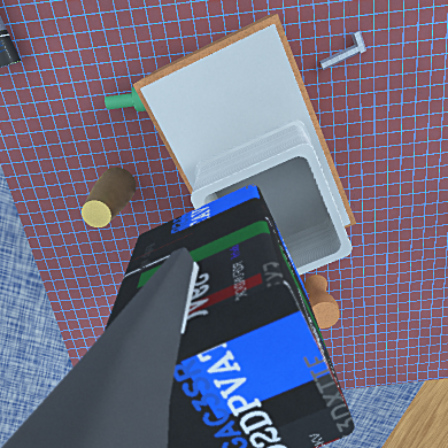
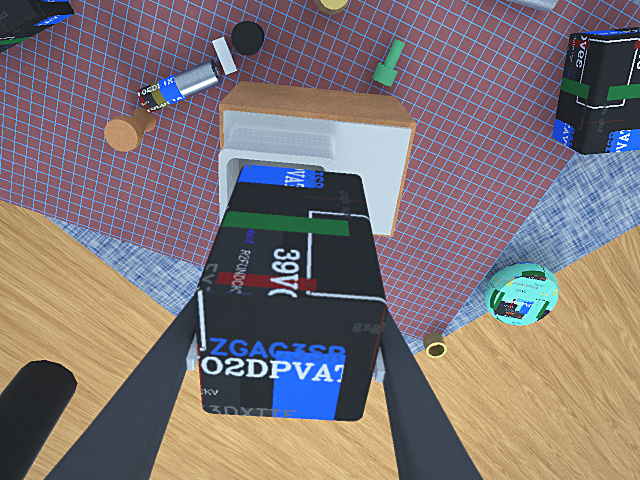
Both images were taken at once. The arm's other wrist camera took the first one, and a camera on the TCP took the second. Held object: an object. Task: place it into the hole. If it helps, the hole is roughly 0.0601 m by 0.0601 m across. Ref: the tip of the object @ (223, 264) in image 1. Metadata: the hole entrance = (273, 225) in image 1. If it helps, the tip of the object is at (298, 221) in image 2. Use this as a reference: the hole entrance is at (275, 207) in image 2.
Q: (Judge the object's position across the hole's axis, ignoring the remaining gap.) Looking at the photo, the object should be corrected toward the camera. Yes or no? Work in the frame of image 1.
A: No
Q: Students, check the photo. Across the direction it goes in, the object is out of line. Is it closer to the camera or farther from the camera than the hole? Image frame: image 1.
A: Closer
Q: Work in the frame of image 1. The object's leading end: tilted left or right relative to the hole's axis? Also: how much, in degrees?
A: left, 3 deg
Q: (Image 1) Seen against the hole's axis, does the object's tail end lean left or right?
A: right
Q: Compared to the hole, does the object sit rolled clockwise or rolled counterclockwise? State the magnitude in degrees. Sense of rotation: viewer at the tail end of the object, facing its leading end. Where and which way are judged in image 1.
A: 0 deg
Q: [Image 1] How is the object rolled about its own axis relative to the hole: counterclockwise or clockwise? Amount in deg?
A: 0 deg
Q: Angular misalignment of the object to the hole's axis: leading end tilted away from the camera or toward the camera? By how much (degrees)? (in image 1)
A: away, 2 deg
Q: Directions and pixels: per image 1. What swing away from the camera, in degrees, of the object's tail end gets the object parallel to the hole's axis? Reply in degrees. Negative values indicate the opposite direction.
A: 2
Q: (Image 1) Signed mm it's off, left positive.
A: 25 mm
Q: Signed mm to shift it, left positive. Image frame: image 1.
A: -25 mm
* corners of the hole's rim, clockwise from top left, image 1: (199, 198), (304, 152), (343, 249), (246, 288)
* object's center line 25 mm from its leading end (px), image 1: (225, 291)
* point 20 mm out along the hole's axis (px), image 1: (276, 239)
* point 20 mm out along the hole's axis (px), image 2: (272, 222)
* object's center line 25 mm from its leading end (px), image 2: (295, 250)
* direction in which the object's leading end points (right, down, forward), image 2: [0.00, -0.54, 0.84]
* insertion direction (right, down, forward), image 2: [-0.01, -0.49, 0.87]
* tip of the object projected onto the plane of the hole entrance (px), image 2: (301, 178)
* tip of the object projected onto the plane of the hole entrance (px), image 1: (227, 216)
